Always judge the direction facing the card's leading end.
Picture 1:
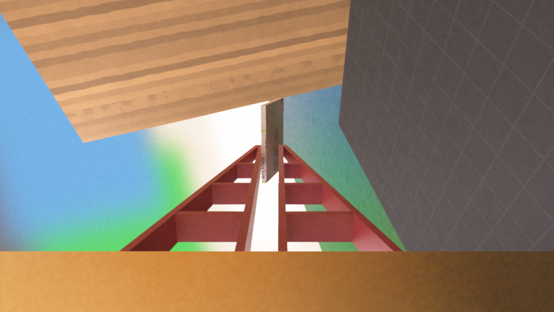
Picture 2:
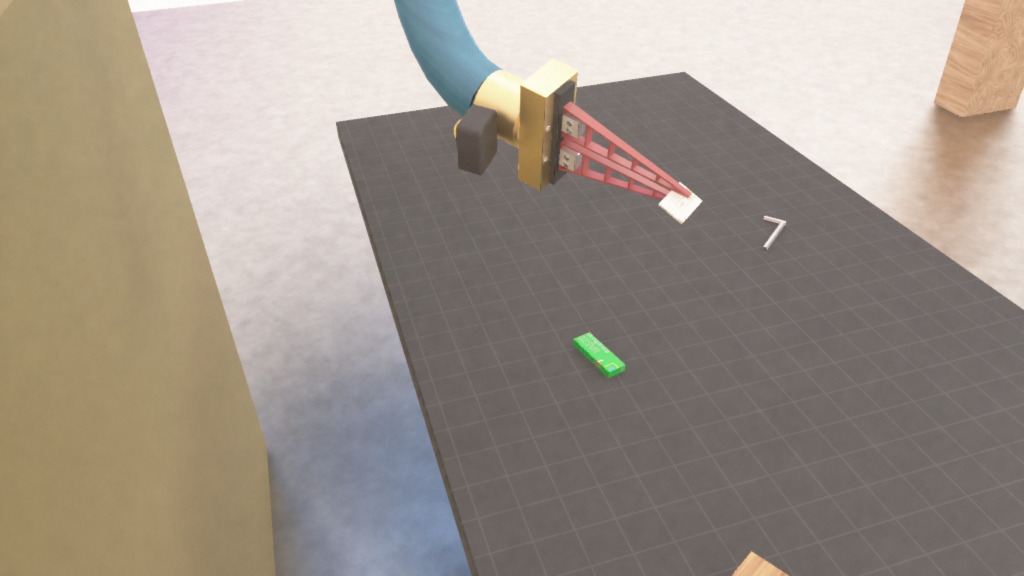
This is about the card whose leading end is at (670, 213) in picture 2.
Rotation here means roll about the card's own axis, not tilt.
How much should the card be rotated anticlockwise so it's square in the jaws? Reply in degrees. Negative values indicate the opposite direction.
17

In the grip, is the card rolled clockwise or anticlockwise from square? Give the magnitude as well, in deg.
17° clockwise
